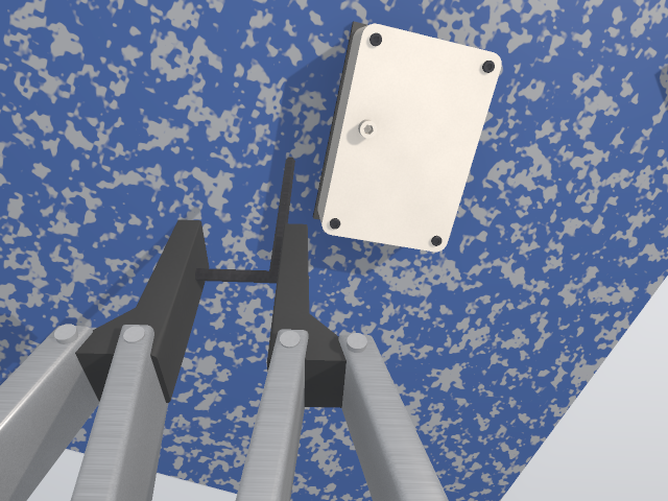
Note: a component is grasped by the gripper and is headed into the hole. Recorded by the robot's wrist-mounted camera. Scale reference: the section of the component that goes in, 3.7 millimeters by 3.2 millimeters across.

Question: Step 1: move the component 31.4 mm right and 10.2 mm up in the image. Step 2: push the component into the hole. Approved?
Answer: Not yet. Tilt the component's tail end 6 deg right and 20 deg up in the image, pivoting on its tip. Twist it 11 deg clockwise, as seen from its tail end. Then make that move, and guide it straight in.
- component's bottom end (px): (290, 160)
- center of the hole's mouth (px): (368, 129)
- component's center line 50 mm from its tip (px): (279, 245)
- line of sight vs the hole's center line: 13 deg
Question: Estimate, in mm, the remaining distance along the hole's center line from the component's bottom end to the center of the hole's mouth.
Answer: Can't tell exactly when looking along the axis: roughly 0 to 20 mm. A look from the side would settle it.
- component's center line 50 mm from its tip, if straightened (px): (295, 193)
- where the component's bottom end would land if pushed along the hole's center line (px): (290, 157)
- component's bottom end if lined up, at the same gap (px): (371, 131)
